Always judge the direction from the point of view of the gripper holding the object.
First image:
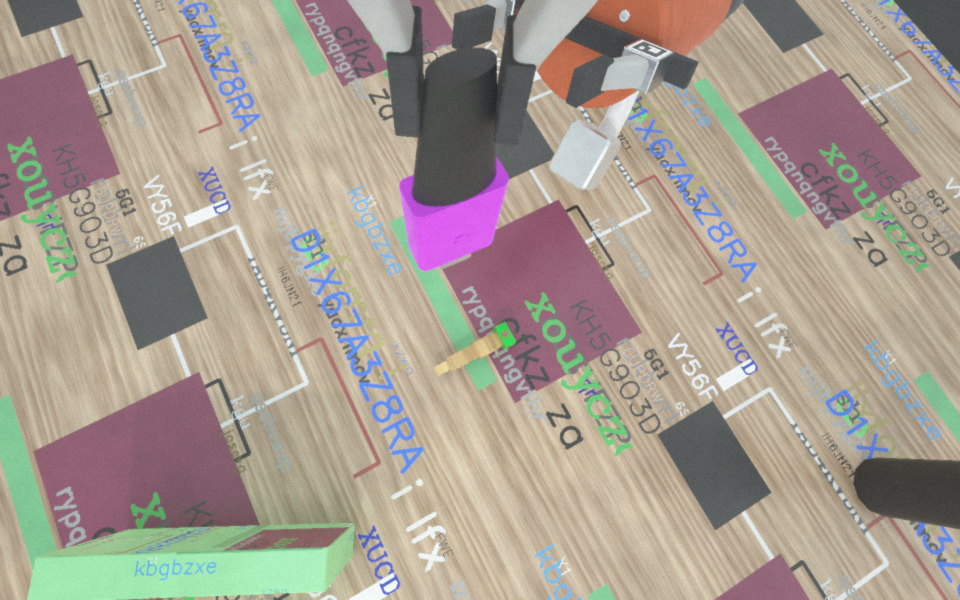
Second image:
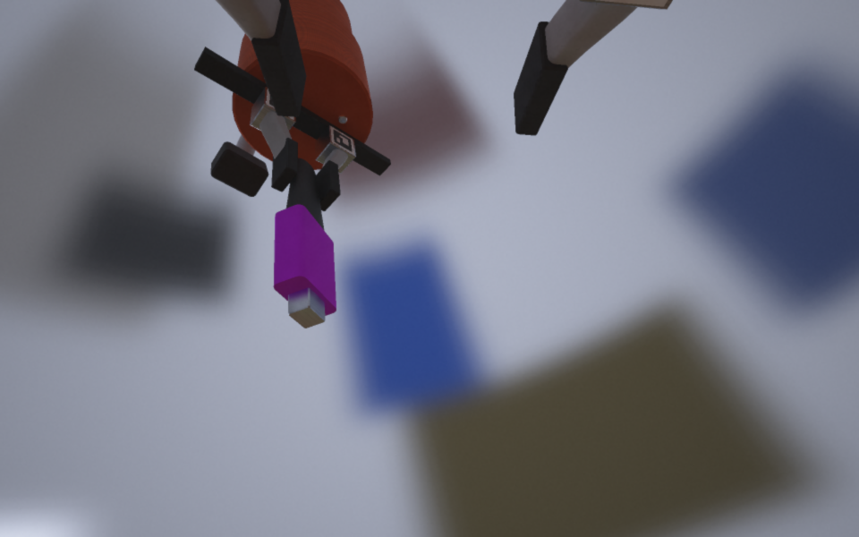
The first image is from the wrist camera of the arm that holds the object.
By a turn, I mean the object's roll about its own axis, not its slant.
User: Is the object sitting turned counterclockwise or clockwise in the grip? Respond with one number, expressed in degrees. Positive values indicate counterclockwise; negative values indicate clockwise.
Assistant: 28.6
